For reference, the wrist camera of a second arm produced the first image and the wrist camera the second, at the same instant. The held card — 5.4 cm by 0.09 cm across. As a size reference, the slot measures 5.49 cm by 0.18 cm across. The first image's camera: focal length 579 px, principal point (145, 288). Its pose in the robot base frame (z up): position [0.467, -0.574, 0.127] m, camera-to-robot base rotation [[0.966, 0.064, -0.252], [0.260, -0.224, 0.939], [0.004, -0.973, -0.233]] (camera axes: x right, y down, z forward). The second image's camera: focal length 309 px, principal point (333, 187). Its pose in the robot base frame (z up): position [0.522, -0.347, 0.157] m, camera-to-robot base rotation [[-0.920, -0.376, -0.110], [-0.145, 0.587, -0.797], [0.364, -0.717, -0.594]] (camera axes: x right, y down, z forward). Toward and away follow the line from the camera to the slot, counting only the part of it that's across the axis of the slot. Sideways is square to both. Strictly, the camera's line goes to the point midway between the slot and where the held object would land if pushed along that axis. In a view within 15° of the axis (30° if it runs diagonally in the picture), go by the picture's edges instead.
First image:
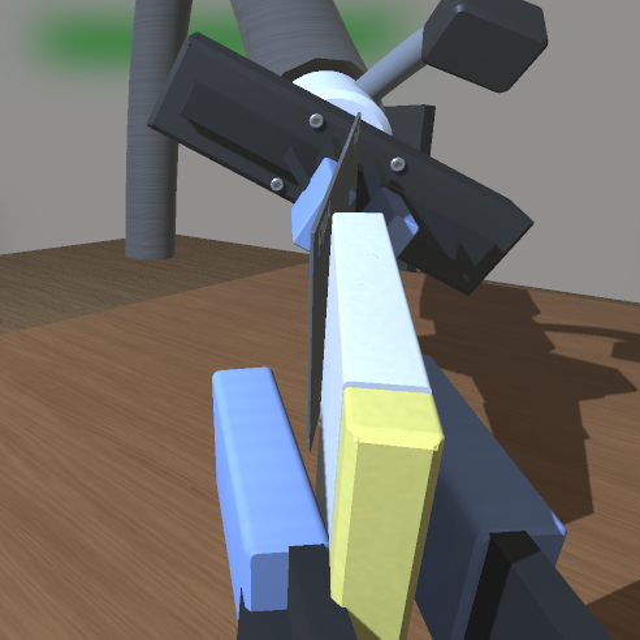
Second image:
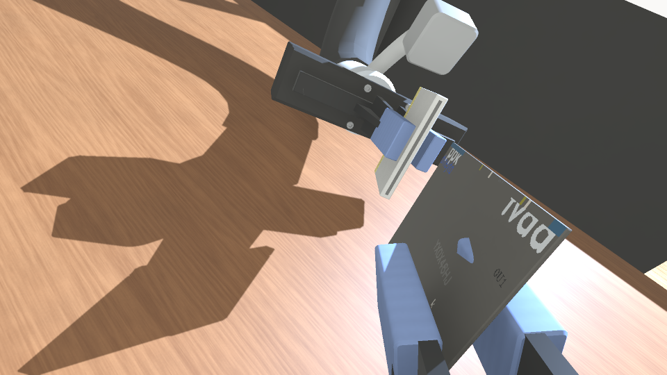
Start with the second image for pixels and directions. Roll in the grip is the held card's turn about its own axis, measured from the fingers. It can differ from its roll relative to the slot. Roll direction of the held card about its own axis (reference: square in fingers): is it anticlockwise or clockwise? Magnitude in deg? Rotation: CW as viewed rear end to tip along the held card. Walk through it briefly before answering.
Across its tip, its midline runs from (390, 241) to (452, 145)
Square in the fingers, that would run from (420, 248) to (418, 138)
So it's rolled about 32° clockwise
So: clockwise, 32°
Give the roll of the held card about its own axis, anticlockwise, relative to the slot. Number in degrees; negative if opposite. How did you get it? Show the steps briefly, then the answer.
Across its tip, its midline runs from (390, 241) to (452, 145)
Matched to the slot, that would run from (391, 242) to (450, 144)
So it's rolled about 1° clockwise
So: -1
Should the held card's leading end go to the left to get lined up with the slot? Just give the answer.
no
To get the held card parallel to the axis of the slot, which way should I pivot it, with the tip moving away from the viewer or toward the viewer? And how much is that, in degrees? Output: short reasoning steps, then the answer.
Tip at (419, 196)
50 mm back along its center line: (436, 251)
If it were straight, that would be at (454, 267)
The difference has a component of 20.9 px toward the viewer
At about 2.87 px/mm, that's 20.9 / 2.87 = 7.3 mm
Its rear end leans asin(7.3 / 50) = 8° that way, so its tip points away from the viewer
So: toward, 8°
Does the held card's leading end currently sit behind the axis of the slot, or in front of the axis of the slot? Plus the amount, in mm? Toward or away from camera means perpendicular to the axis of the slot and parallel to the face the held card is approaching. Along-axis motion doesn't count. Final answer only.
behind, 10.0 mm
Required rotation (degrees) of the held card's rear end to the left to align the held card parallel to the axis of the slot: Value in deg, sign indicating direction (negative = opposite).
-3
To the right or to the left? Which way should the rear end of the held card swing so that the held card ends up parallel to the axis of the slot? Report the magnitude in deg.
right, 3°
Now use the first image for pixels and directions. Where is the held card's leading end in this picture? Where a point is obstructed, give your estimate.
(310, 354)
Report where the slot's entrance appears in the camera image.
(342, 401)
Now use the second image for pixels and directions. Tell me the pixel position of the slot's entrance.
(411, 150)
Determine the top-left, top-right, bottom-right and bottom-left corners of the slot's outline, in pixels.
(438, 101), (441, 102), (388, 194), (385, 193)
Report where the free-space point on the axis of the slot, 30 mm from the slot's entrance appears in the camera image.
(425, 170)
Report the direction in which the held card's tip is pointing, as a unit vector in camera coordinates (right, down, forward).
[0.16, -0.29, 0.94]
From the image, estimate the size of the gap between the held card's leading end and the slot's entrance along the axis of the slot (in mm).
29.2 mm
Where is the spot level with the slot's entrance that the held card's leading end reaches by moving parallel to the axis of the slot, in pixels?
(407, 173)
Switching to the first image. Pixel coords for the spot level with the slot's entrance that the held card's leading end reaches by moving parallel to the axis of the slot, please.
(308, 457)
